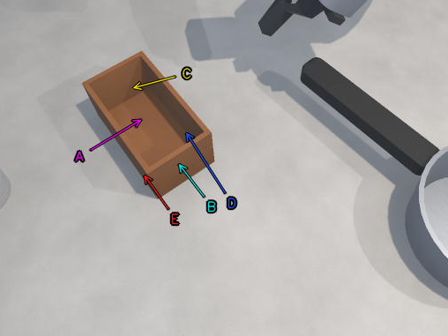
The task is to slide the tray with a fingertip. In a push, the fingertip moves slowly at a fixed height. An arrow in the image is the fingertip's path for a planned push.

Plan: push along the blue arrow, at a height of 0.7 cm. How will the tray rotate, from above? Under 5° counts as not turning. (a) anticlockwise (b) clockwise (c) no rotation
a
